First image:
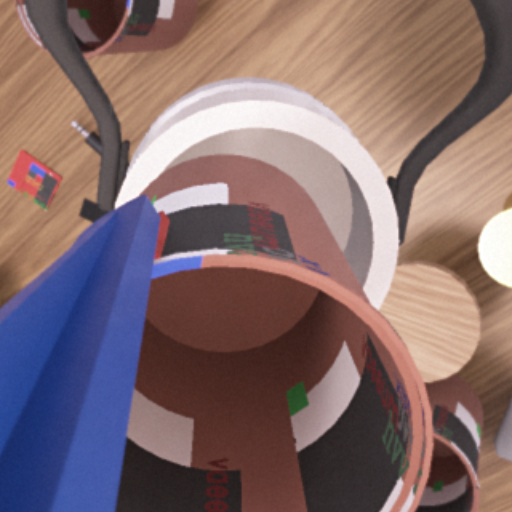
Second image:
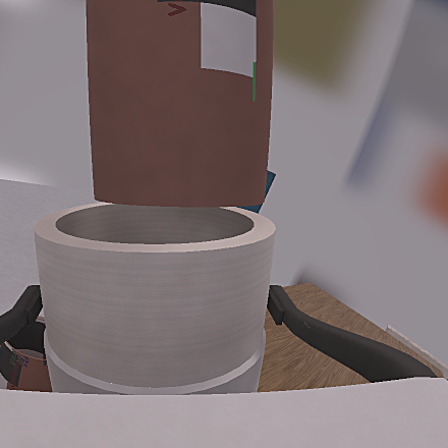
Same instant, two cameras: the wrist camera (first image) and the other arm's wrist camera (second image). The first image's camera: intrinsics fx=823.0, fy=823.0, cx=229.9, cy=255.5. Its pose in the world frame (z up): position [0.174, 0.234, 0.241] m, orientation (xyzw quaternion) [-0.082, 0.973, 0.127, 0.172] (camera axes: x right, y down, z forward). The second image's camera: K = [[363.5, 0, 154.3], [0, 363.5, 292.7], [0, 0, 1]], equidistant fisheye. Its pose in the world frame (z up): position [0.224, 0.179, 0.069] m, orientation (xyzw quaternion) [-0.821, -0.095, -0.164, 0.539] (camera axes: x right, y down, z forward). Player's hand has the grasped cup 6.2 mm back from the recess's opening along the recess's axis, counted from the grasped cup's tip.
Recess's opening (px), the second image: (154, 217)
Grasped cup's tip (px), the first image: (224, 258)
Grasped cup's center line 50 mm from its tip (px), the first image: (223, 344)
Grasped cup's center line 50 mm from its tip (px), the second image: (179, 40)

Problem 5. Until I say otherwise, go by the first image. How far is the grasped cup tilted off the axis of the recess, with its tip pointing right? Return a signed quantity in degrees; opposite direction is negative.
1

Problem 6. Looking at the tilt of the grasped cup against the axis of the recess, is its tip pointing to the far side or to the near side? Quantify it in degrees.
Near side, 3°
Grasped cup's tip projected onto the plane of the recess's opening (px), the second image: (179, 216)
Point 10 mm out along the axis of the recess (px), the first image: (256, 257)
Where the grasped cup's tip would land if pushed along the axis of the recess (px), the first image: (223, 251)
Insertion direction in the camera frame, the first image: [-0.01, -0.28, 0.96]
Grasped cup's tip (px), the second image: (179, 196)
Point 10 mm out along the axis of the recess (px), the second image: (154, 185)
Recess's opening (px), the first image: (254, 246)
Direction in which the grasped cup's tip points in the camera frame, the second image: [0.00, 0.93, 0.36]

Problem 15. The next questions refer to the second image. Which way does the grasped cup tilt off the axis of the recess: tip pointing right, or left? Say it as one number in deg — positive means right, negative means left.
0

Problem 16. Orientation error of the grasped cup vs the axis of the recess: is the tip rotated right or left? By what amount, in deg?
0°
